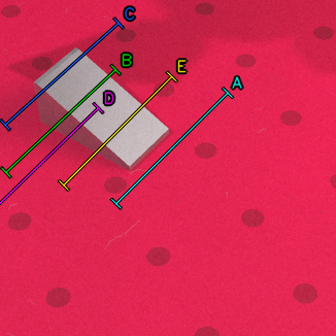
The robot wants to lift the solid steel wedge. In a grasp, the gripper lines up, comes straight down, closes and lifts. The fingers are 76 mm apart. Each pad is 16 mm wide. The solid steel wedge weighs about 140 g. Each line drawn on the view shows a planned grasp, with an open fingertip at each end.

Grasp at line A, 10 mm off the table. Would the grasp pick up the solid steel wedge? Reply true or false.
false
